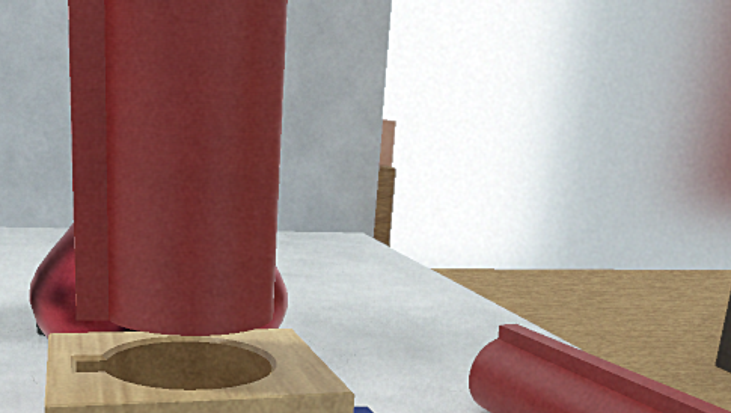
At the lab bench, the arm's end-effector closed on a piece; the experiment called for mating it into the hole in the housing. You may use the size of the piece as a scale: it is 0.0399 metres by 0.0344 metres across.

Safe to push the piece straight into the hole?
Yes. It's lined up and straight, so guide it straight in.
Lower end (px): (189, 313)
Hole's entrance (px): (189, 360)
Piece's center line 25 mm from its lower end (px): (191, 190)
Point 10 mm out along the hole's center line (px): (189, 314)
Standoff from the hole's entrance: 1.0 cm
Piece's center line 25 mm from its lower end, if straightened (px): (191, 190)
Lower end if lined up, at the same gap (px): (189, 313)
